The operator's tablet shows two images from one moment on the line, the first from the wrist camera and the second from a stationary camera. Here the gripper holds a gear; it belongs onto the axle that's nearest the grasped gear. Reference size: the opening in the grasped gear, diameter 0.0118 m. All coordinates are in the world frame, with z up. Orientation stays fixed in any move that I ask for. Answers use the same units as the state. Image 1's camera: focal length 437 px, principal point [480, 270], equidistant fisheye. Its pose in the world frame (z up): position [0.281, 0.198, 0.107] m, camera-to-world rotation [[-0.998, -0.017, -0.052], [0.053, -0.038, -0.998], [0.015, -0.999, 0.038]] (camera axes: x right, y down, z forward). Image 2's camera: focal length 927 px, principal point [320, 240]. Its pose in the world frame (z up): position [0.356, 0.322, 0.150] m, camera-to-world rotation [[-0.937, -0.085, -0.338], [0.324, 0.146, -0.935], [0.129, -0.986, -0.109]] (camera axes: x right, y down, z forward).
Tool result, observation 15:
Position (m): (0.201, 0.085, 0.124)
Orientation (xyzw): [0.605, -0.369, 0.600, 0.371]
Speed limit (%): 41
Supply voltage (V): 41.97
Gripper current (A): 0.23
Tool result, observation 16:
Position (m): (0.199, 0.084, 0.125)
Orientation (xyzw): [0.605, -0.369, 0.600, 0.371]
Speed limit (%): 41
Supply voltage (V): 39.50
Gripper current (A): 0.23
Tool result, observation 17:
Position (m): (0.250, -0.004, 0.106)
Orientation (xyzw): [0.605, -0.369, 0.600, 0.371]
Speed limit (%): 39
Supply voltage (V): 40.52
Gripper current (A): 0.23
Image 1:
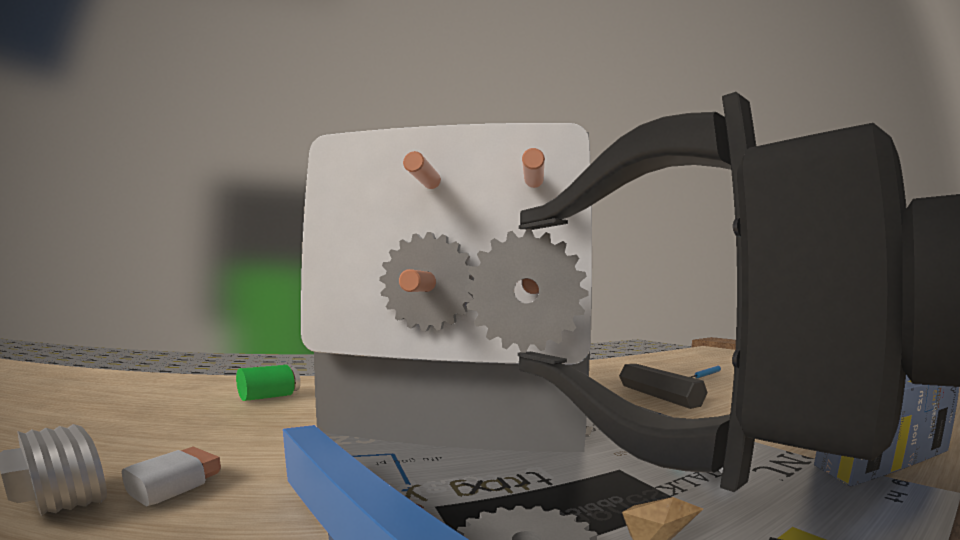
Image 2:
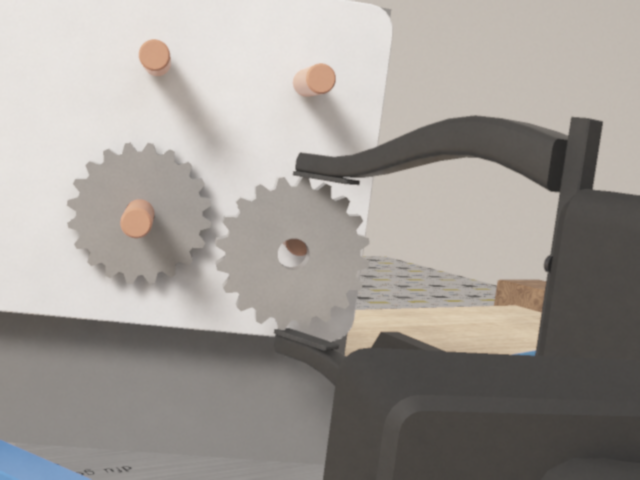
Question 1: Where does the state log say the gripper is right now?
(0.250, -0.004, 0.106)
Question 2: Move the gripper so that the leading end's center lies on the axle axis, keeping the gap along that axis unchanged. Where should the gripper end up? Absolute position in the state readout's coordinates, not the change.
(0.247, -0.003, 0.110)
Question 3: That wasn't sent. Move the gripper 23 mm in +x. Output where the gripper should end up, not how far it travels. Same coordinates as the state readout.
(0.273, -0.004, 0.106)
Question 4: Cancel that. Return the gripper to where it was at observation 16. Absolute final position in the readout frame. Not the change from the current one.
(0.199, 0.084, 0.125)
